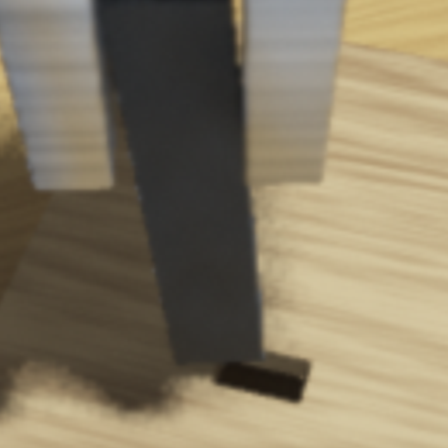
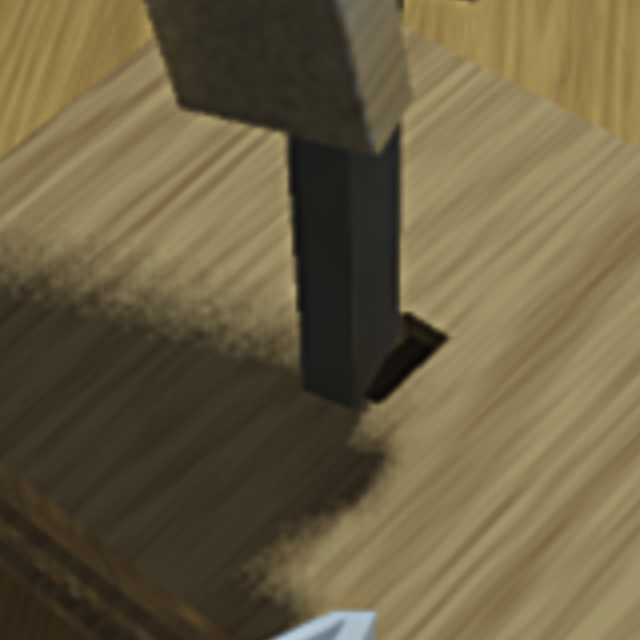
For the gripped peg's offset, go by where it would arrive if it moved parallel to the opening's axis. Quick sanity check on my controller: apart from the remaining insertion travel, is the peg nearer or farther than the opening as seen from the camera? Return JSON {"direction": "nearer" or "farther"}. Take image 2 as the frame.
{"direction": "nearer"}

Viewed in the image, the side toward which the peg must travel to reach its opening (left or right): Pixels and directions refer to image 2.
Right

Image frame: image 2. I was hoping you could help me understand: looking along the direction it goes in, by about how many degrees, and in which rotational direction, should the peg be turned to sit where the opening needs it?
16.9° clockwise

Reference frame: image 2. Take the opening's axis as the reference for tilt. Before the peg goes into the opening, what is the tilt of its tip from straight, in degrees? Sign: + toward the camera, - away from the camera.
-7.6°

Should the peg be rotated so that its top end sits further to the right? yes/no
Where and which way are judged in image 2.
no
